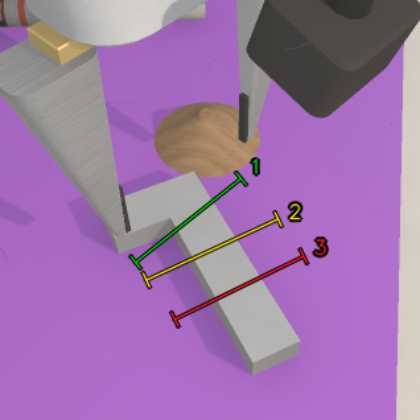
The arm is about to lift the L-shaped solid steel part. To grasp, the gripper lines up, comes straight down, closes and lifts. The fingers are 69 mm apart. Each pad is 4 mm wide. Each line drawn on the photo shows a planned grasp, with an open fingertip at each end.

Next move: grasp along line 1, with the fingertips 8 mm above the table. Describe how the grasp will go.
It's held firmly, and lifts cleanly.
